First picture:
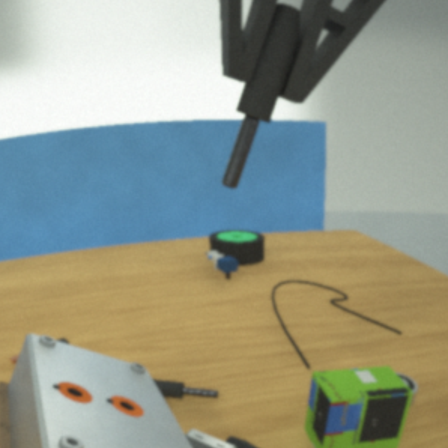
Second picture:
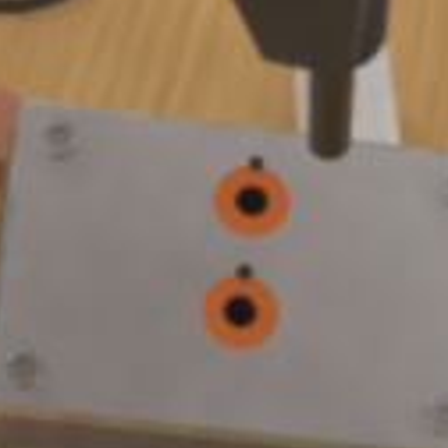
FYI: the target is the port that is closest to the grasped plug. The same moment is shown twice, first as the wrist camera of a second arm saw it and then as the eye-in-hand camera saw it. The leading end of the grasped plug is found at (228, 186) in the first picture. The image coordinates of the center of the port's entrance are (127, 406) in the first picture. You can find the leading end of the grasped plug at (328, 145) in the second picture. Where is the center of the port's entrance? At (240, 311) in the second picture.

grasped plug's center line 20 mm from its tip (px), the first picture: (255, 109)
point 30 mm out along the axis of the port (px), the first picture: (177, 302)
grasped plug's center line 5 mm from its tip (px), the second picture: (330, 115)
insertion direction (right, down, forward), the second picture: [-0.11, 0.32, 0.94]
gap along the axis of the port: 60.4 mm
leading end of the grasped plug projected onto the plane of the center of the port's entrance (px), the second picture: (266, 319)
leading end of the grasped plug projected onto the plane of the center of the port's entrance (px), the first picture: (126, 400)
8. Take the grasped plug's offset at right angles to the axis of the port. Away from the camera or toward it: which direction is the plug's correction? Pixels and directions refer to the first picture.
Toward the camera.
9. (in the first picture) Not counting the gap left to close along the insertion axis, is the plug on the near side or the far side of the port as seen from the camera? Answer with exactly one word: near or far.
far
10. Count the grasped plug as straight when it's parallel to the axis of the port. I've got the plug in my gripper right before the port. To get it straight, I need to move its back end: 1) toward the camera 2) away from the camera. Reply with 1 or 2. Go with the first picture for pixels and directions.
2
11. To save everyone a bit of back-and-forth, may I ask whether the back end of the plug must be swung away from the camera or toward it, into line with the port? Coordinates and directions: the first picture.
Away
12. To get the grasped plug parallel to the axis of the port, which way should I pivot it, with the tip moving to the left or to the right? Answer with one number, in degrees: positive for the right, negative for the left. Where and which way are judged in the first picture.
-6
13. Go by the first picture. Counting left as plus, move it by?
-0.8 mm
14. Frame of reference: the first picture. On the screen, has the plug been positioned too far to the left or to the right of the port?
It has been positioned too far to the left.
